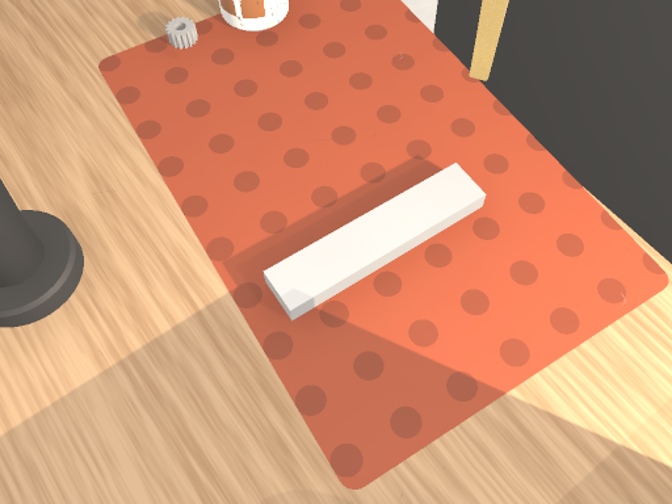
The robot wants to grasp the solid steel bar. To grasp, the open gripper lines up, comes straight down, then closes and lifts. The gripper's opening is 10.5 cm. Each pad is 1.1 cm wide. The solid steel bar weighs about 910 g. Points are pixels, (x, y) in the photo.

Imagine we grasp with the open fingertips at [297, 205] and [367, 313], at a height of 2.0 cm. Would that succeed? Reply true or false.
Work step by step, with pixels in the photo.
Way in: clear.
Between the pads: nothing. They close 0.3 cm short of it.
Answer: false
